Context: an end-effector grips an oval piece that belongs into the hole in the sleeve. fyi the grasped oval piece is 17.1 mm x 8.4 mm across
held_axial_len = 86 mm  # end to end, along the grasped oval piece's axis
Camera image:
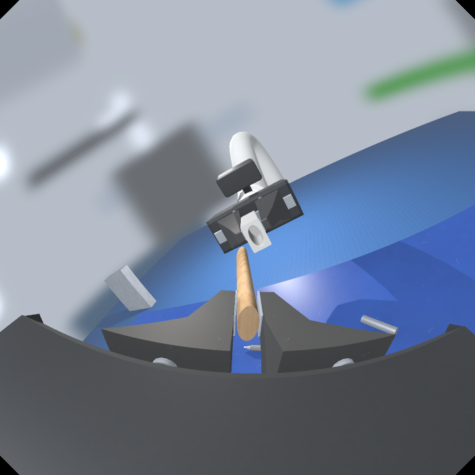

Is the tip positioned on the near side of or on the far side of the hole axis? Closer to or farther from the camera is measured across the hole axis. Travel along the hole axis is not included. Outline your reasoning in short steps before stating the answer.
Tip at (242, 257), hole at (256, 236)
Gap along the axis ≈ 16.0 mm
Pushed straight in, it lands at (242, 250)
Its miss has a component of 13.0 px to the far side
Scale that way ≈ 1.14 px/mm
Offset = 13.0 / 1.14 = 11.4 mm
So: Far side
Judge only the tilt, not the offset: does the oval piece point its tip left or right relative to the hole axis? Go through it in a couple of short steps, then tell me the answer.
Tip at (242, 257)
50 mm back along its center line: (244, 284)
If it were straight, that would be at (241, 288)
The difference has a component of 3.2 px right
At about 1.84 px/mm, that's 3.2 / 1.84 = 1.7 mm
Its rear end leans asin(1.7 / 50) = 2° that way, so its tip points left
So: Left
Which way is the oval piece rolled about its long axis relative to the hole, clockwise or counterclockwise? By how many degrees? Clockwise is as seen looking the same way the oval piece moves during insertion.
Clockwise, 32°
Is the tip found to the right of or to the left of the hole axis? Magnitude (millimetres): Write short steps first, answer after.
Tip at (242, 257), hole at (256, 236)
Gap along the axis ≈ 16.0 mm
Pushed straight in, it lands at (242, 250)
Its miss has a component of 15.8 px left
Scale that way ≈ 1.18 px/mm
Offset = 15.8 / 1.18 = 13.4 mm
So: Left, 13.4 mm
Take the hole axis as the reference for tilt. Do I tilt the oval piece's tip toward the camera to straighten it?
Yes.
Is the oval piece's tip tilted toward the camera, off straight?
No.
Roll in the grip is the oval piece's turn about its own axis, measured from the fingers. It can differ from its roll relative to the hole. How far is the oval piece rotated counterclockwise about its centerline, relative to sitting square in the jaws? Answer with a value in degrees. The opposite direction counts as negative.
-1
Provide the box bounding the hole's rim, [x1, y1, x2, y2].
[248, 225, 263, 245]
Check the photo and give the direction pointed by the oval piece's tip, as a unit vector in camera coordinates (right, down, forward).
[-0.01, -0.20, 0.98]
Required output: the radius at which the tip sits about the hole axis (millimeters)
17.5 mm
